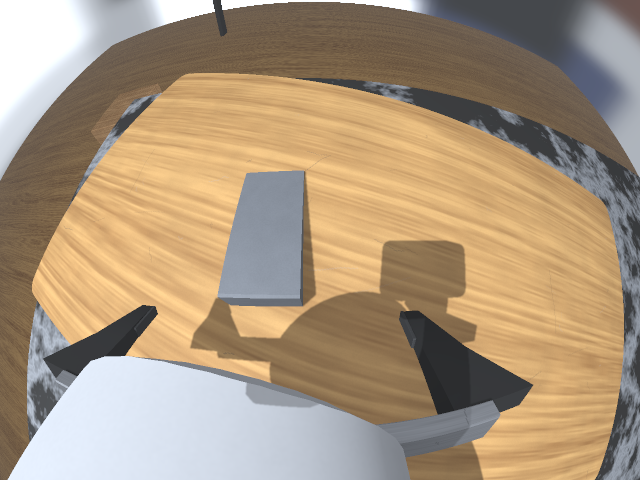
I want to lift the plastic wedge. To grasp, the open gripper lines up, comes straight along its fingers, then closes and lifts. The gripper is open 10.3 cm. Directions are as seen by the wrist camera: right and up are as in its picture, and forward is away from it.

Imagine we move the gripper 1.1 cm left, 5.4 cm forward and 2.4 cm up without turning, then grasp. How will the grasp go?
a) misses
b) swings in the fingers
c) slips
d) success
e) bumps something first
d

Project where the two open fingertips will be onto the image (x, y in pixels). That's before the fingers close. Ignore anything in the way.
[189, 250] and [354, 249]
